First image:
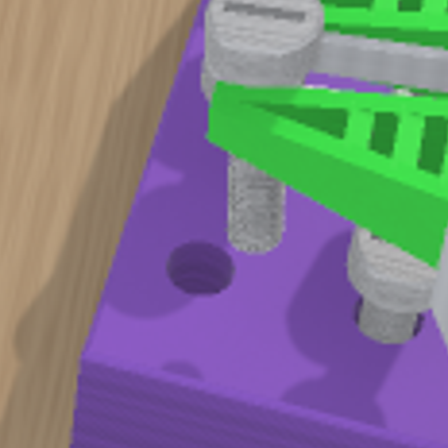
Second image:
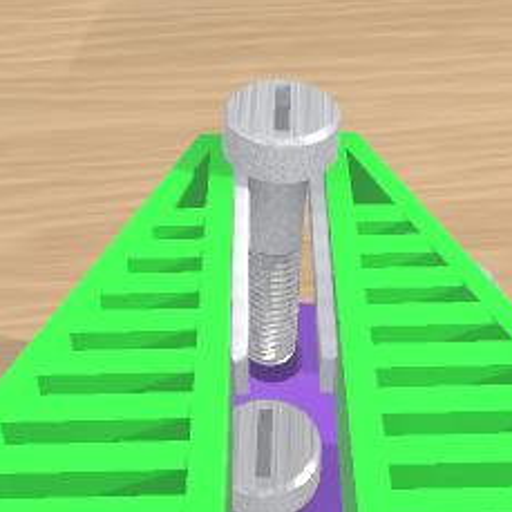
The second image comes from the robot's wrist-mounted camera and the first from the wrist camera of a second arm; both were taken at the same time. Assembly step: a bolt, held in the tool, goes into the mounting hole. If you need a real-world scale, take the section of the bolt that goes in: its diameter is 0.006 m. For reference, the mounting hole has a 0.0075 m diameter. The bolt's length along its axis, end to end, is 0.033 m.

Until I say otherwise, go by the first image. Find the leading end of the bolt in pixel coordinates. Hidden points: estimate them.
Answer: (254, 234)
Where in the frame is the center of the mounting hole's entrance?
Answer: (200, 268)
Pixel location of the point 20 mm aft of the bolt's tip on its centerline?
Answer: (260, 104)
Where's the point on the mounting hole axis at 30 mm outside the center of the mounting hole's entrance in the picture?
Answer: (230, 93)
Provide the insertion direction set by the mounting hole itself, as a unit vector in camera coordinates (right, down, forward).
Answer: [0.07, 0.59, 0.80]
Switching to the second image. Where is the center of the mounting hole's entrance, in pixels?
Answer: (272, 357)
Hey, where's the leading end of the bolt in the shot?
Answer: (269, 347)
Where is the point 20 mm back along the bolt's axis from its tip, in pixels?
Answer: (276, 211)
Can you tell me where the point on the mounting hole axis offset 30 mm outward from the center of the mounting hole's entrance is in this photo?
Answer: (268, 179)
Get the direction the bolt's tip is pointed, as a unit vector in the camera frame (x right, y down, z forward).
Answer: [-0.05, 0.81, 0.58]
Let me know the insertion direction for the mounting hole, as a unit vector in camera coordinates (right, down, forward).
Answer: [0.01, 0.75, 0.66]
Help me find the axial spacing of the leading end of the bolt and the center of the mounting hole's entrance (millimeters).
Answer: 8.5
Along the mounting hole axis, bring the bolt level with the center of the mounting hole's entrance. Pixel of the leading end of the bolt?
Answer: (270, 391)
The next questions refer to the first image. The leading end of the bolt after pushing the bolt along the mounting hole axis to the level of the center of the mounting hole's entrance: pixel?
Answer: (245, 280)
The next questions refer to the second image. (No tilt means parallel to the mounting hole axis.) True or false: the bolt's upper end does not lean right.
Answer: false
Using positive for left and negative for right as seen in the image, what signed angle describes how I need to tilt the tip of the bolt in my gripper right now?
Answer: -3°
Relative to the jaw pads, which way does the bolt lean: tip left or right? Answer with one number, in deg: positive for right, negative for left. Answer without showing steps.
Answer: -3
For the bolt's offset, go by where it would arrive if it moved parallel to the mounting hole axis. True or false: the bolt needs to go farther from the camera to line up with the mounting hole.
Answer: True
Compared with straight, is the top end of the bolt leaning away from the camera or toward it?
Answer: Away
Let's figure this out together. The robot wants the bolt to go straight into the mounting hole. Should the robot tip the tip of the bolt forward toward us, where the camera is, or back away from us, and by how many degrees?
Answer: Back away from us, 6 degrees.
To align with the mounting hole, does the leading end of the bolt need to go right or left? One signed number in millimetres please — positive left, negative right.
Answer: -0.4
